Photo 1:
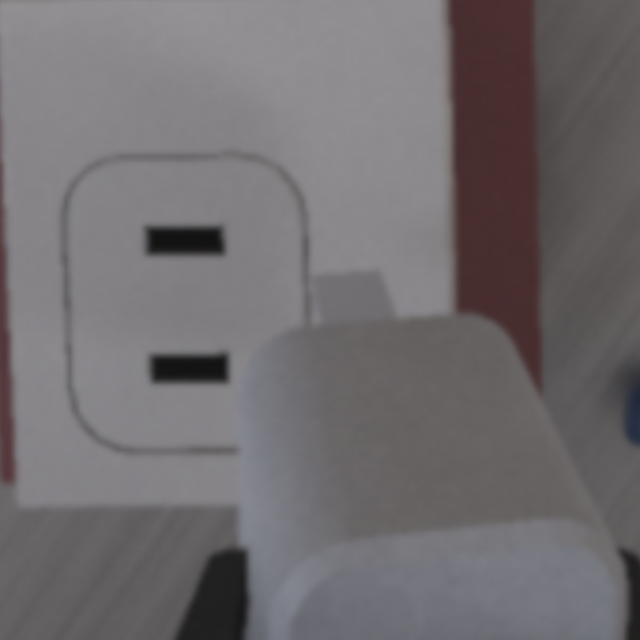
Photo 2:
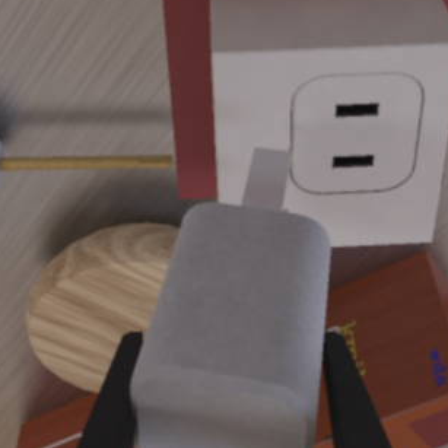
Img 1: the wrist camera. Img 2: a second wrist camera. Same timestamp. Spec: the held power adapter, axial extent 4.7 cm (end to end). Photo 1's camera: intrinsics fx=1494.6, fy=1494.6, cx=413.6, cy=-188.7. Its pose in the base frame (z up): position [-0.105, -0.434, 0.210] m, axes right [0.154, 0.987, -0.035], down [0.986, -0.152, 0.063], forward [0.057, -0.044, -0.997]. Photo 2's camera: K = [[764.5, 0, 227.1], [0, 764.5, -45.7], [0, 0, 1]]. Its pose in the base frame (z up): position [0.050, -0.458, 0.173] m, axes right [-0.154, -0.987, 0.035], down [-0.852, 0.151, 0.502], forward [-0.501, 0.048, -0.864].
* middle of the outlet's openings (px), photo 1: (187,304)
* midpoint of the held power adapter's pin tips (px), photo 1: (344,344)
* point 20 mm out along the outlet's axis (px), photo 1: (142,398)
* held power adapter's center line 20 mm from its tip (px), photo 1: (380,471)
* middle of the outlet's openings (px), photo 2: (355,136)
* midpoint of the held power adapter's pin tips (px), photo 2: (272,180)
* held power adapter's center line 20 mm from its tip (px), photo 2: (254,271)
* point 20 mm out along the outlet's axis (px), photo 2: (377,223)
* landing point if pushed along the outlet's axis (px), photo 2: (267,140)
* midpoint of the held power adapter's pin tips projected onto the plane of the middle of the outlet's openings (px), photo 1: (352,302)

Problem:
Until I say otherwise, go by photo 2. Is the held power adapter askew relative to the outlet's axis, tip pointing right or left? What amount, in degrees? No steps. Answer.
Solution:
11.4° right

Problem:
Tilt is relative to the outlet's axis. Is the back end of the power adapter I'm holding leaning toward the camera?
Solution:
Yes.

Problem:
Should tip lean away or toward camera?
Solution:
toward

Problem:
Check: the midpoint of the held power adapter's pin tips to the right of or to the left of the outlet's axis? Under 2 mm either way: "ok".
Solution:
left

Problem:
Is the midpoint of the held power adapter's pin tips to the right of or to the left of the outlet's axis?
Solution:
left

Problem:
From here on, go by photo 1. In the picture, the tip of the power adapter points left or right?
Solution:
left

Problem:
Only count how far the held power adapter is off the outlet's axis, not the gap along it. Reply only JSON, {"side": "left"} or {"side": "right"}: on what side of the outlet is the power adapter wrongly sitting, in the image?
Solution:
{"side": "right"}

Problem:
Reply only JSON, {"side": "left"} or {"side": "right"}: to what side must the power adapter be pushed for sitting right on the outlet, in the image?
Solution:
{"side": "left"}
